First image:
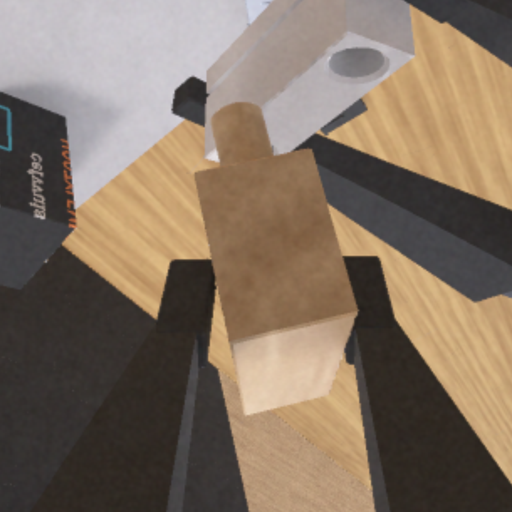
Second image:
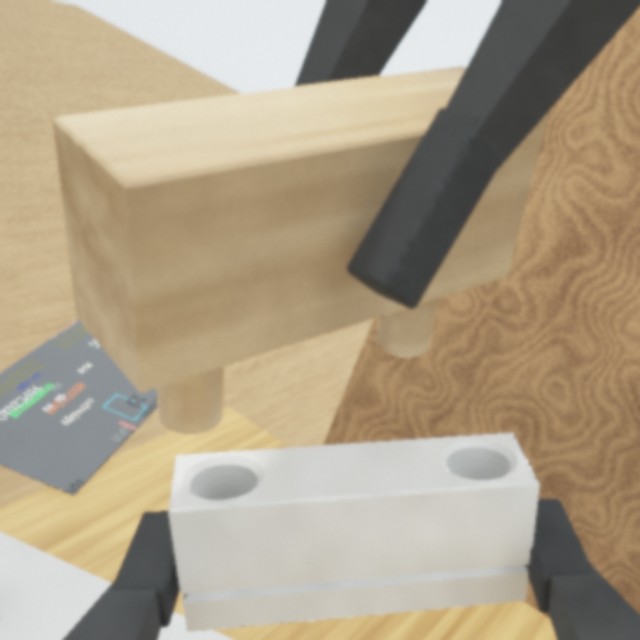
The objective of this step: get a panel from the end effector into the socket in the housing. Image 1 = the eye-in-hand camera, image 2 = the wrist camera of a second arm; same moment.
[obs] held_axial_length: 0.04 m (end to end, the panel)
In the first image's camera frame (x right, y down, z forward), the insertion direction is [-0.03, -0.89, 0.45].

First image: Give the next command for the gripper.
Tilt the panel's rear end 12° left, pivoting on its leading end. Turn it 31° clockwise, as seen from its rear end. Move the panel 11 mm right. Then push it straight in.
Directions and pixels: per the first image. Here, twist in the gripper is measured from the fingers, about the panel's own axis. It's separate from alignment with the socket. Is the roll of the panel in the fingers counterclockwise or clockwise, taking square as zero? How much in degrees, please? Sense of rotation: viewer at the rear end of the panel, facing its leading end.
clockwise, 1°
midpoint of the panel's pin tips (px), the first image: [240, 164]
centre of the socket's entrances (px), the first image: [299, 113]
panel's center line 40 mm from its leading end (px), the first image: [290, 374]
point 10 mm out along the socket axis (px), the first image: [300, 159]
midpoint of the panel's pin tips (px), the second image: [305, 377]
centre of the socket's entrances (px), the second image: [353, 467]
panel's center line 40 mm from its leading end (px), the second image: [328, 112]
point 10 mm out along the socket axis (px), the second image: [352, 408]
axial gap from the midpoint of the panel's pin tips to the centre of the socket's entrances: 11 mm
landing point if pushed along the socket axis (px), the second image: [308, 437]
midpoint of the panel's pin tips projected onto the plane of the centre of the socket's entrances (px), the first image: [240, 115]
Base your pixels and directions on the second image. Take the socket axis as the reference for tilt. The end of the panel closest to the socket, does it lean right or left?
It leans left.
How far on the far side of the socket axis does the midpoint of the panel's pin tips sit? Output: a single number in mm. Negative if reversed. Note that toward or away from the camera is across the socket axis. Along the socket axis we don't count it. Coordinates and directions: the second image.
9
